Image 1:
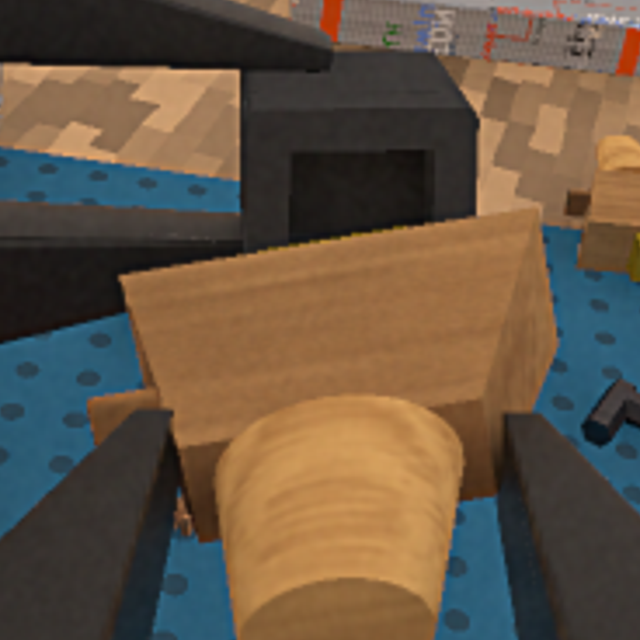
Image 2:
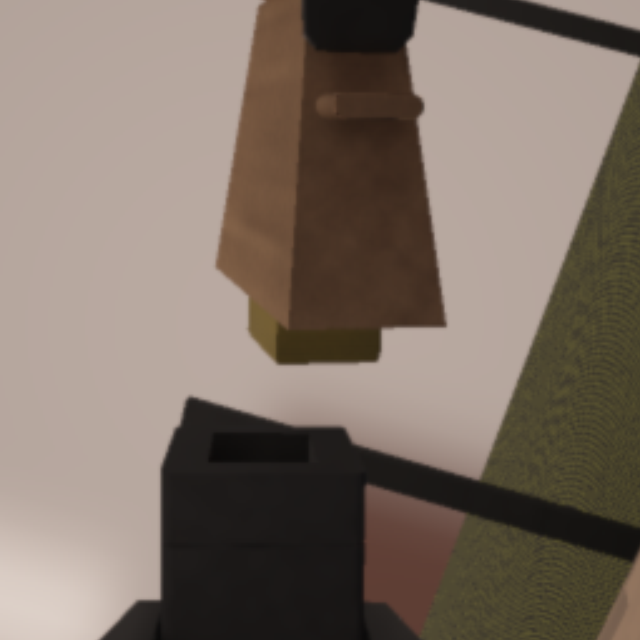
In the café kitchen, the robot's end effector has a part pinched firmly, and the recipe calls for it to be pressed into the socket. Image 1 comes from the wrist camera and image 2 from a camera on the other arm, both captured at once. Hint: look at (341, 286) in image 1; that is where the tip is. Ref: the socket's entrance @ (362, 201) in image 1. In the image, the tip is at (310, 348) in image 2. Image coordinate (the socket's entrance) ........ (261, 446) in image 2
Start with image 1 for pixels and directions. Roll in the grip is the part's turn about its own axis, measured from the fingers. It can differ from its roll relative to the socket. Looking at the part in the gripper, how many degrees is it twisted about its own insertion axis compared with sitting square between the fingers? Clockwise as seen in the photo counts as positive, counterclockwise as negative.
-10.7°

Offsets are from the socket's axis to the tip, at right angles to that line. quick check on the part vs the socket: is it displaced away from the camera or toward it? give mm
away from the camera, 4.2 mm

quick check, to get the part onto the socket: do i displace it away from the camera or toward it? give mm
toward the camera, 4.2 mm

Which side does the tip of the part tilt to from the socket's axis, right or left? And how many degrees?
right, 5.4°

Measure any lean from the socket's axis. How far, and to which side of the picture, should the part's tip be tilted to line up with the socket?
5.4° to the left

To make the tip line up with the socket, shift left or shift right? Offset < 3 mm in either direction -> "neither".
right

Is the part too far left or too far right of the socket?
left

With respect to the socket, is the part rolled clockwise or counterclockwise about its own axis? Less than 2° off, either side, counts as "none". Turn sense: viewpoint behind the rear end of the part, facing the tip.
counterclockwise

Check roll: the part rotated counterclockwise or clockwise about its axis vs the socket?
counterclockwise
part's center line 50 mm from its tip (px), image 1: (337, 555)
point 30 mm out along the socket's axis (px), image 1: (395, 303)
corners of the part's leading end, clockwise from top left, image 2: (250, 336), (338, 334), (376, 362), (277, 365)
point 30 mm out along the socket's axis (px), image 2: (263, 187)
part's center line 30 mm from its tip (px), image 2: (318, 74)
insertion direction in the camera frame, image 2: [-0.01, 1.00, 0.09]
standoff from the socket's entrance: 11.9 mm
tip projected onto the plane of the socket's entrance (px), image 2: (309, 453)
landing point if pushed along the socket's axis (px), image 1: (331, 246)
